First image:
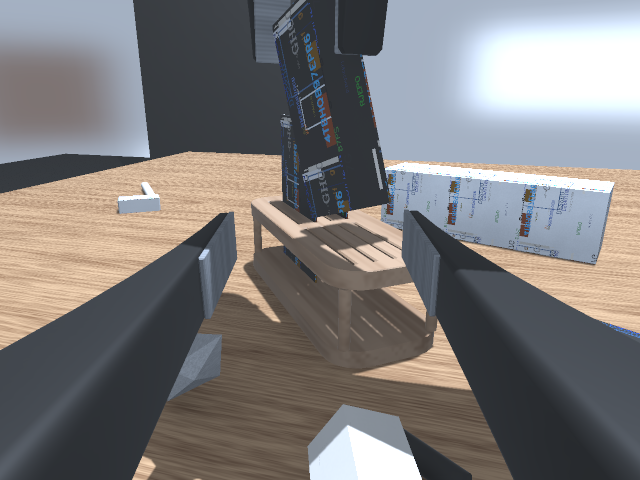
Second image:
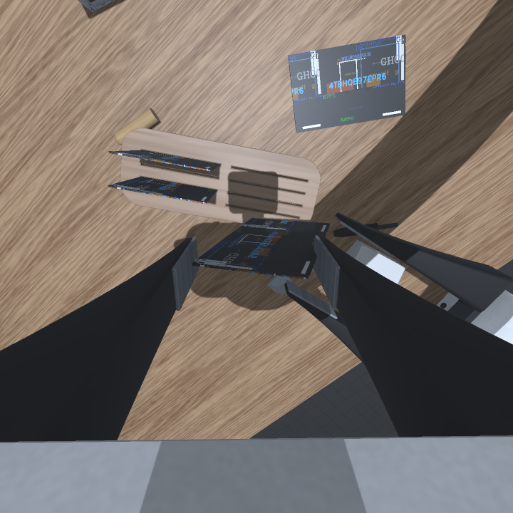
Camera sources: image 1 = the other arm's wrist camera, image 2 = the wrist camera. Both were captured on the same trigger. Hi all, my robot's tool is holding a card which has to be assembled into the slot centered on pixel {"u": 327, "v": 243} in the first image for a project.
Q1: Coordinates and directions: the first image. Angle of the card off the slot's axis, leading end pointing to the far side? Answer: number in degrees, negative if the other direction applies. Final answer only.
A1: -14
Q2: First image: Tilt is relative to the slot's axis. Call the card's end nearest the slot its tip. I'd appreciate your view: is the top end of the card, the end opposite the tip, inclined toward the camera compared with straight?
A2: No
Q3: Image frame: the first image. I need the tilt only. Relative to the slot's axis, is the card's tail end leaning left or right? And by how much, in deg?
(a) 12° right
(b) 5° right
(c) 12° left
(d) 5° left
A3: c
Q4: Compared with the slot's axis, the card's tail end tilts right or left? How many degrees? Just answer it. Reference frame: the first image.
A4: 12° left
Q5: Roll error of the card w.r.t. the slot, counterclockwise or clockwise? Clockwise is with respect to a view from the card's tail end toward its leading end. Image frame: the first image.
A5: Counterclockwise
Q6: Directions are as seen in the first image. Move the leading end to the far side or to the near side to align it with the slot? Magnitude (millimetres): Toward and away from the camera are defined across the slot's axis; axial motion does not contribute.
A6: 16 mm to the far side
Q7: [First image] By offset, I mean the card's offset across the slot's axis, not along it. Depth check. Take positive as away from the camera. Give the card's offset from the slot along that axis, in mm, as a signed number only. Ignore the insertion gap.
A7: -16
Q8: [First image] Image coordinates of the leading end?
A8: [346, 211]
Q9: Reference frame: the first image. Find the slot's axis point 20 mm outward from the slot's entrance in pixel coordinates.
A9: [327, 199]
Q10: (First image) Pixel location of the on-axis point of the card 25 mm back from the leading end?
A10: [334, 149]
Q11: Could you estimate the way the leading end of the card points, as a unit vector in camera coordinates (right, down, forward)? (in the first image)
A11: [0.20, 0.98, 0.06]
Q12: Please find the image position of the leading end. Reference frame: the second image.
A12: [289, 221]
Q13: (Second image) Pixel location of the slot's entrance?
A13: [262, 211]
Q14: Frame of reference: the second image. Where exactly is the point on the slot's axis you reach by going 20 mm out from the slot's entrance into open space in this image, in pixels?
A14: [263, 217]
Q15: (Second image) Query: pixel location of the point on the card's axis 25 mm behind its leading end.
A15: [280, 231]
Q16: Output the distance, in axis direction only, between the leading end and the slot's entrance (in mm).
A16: 19
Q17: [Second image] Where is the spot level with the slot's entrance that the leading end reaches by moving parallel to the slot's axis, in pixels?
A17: [286, 215]
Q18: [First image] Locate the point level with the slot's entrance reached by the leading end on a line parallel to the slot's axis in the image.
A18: [345, 256]
